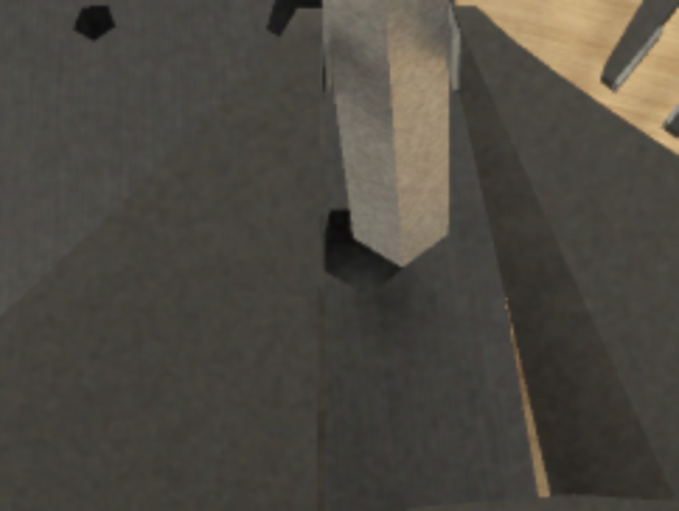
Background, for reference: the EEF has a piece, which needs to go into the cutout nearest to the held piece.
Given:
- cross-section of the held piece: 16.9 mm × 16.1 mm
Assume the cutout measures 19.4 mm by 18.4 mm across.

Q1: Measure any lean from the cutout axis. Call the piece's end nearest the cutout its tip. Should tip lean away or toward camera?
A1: away

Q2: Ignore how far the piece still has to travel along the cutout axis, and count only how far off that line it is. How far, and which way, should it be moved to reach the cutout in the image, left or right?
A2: 6.4 mm left

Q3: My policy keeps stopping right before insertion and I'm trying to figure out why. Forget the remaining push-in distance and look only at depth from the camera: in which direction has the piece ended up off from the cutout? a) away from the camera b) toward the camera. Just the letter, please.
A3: b

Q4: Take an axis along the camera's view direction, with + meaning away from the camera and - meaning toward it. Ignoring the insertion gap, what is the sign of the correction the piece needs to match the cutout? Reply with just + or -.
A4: +

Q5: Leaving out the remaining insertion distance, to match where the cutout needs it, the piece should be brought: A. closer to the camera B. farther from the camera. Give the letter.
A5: B

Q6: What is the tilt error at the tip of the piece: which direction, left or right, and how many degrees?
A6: Right, 5°

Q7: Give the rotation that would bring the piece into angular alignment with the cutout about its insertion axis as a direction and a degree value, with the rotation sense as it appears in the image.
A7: anticlockwise 4 deg
